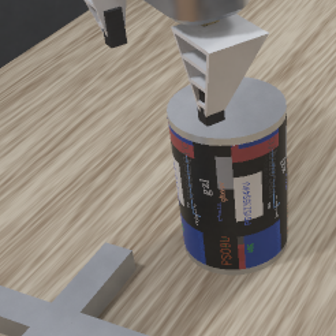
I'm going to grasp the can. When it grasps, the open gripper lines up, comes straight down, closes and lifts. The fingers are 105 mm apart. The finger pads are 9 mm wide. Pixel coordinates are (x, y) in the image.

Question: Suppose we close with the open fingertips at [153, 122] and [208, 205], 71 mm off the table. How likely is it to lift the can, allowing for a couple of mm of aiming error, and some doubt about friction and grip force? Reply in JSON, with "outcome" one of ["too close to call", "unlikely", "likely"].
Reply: {"outcome": "too close to call"}
